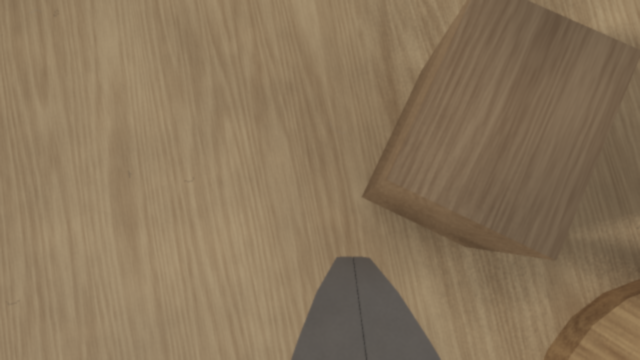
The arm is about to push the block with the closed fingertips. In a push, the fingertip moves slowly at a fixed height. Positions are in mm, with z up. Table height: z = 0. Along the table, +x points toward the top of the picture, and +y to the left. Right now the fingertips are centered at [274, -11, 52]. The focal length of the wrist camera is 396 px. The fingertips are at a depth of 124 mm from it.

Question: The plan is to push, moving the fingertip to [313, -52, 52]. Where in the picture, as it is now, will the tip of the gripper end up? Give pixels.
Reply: [478, 142]

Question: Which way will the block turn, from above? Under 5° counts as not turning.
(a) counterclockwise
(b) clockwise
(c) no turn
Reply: c
